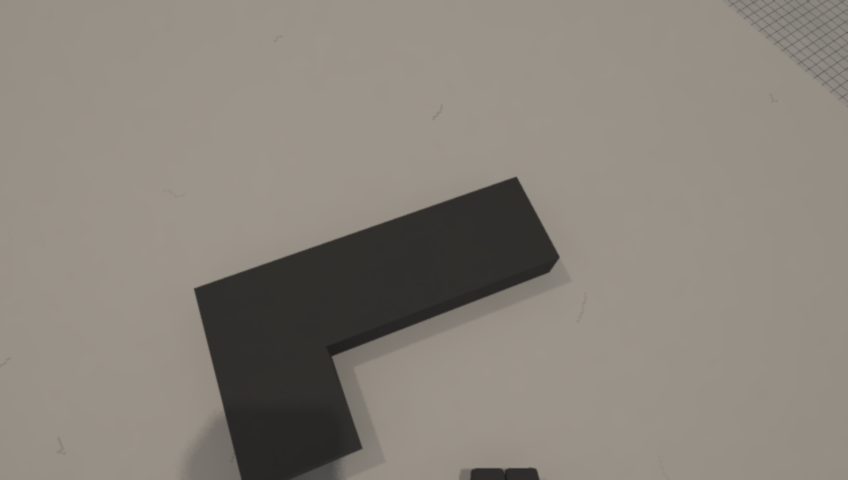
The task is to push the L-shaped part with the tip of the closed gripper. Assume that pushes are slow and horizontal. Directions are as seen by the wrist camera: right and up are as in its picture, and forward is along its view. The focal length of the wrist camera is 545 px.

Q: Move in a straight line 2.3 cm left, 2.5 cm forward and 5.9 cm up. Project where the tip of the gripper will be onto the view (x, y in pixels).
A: (415, 244)

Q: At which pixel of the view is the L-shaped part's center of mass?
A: (364, 307)

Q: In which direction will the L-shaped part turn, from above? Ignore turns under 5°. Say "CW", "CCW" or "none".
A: CCW
